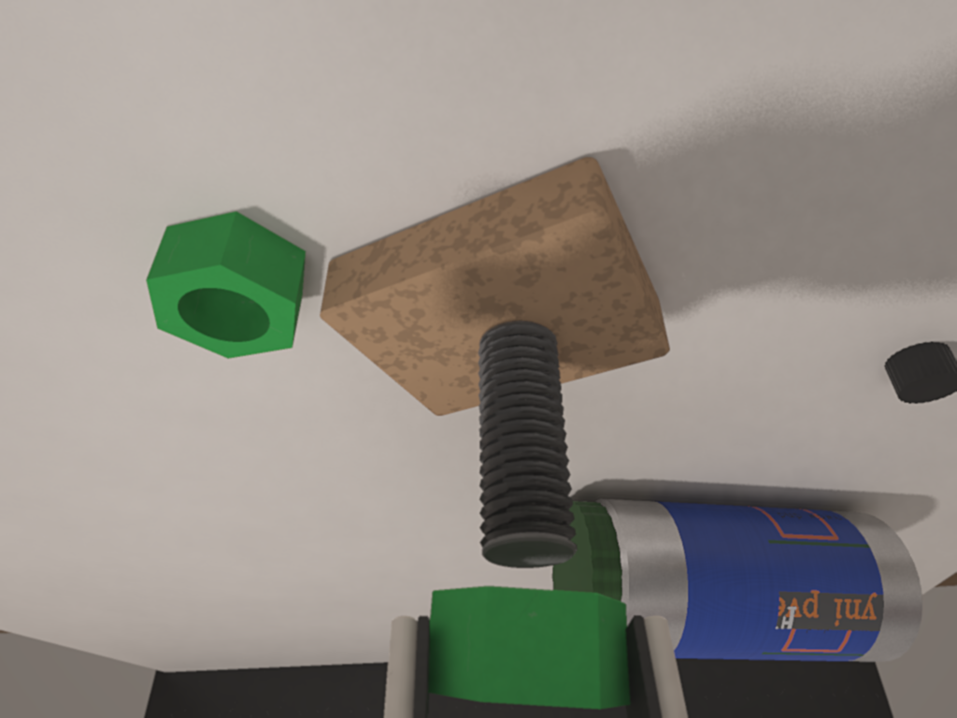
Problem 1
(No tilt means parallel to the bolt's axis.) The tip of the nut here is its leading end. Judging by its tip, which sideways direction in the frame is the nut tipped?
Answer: Right
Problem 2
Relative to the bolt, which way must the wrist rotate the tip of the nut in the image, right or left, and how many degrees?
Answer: Left, 5 degrees
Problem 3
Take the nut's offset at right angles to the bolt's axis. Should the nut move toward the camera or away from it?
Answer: away
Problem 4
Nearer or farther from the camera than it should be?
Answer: nearer
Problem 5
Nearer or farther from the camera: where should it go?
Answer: farther
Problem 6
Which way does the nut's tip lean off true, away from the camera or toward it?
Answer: Toward
